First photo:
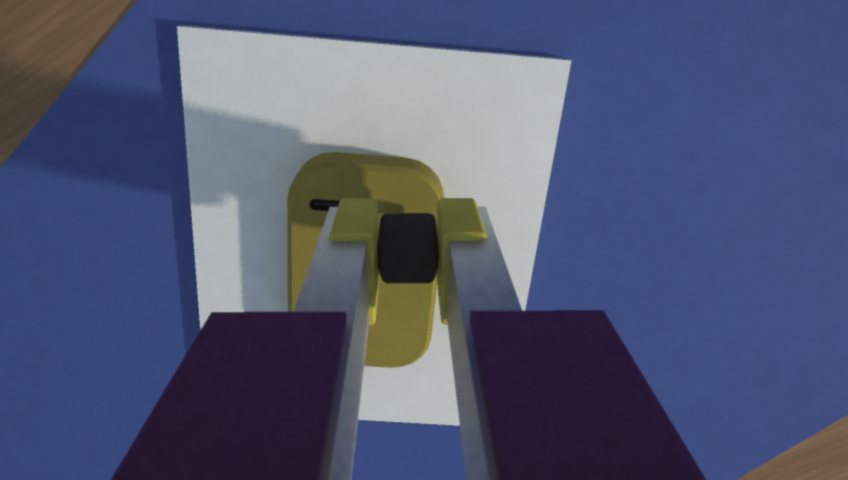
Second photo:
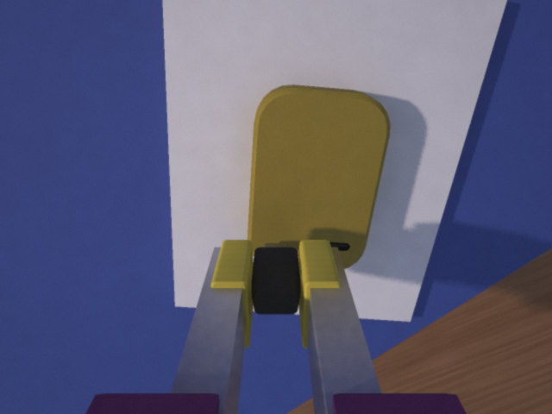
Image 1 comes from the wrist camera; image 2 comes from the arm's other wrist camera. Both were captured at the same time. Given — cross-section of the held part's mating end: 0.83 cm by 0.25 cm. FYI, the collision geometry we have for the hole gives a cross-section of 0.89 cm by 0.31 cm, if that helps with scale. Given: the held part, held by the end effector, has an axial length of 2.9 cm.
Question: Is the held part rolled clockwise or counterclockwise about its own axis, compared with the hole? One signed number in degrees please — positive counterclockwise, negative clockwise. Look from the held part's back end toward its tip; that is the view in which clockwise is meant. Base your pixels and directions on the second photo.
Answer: +5
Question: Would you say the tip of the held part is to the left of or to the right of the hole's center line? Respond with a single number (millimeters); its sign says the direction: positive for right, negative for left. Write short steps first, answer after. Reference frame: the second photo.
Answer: Tip at (275,245), hole at (336,246)
Gap along the axis ≈ 3.2 mm
Pushed straight in, it lands at (275,241)
Its miss has a component of 59.4 px left
Scale that way ≈ 2.98 px/mm
Offset = 59.4 / 2.98 = 19.9 mm
=> -19.9
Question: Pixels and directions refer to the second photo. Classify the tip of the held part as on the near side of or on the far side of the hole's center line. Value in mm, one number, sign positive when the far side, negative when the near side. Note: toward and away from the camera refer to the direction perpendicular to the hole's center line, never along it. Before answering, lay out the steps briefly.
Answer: The second photo: tip at (275,245), hole at (336,246)
The first photo: tip at (407,217), hole at (326,205)
Let g be the gap along the axis, d the offset away from the second photo's camera, and s the offset to the right in the second photo
s ≈ -20.0 mm
In the second photo it looks -5.4 mm out along the axis: 0.53 g + 0.84 d + 0.13 s = -5.4
In the first photo it looks -4.2 mm out along the axis: 0.37 g - 0.79 d + 0.48 s = -4.2
Solving: g = 3.2 mm, d = -5.3 mm
=> -5.3
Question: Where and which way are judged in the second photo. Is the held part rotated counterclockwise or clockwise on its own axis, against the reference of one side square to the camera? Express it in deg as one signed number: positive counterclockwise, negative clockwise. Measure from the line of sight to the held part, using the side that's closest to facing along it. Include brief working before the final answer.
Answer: Across its tip, its midline runs from (263,245) to (288,245)
Square to the camera, that would run from (263,245) to (288,245)
So it's rolled about 0°
=> 0
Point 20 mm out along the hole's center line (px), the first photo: (315,236)
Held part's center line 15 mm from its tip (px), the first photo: (407,241)
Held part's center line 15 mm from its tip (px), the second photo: (275,272)
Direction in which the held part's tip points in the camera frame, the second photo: [0.00, -0.41, 0.91]
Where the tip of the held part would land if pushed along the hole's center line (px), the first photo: (407,212)
